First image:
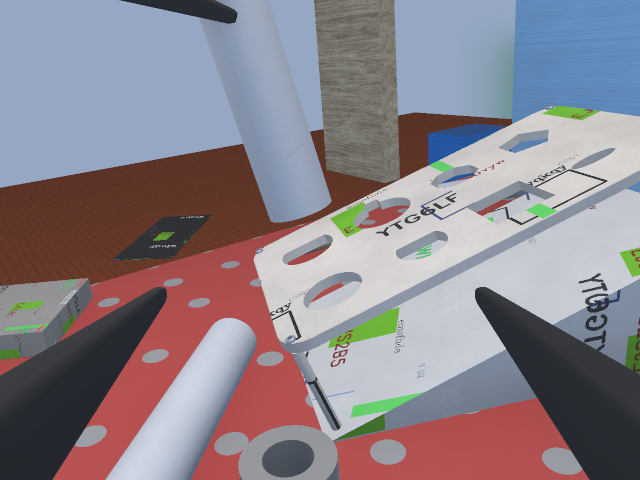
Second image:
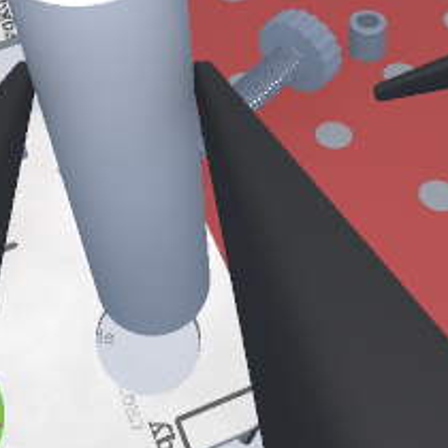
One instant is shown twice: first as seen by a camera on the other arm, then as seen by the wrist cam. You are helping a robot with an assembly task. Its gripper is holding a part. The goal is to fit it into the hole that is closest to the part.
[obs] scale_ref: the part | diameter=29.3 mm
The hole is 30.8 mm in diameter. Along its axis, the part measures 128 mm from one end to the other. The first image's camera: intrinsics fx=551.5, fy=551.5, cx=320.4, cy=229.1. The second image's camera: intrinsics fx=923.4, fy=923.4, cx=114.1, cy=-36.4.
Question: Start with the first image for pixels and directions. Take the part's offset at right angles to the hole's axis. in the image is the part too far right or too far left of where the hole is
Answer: too far right
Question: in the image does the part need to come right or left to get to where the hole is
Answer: left
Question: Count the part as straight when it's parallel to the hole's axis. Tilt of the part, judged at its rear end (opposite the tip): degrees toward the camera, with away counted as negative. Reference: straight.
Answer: -5°
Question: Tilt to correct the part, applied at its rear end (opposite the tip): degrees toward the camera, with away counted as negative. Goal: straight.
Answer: 5°
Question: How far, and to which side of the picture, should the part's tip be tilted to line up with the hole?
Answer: 6° to the right
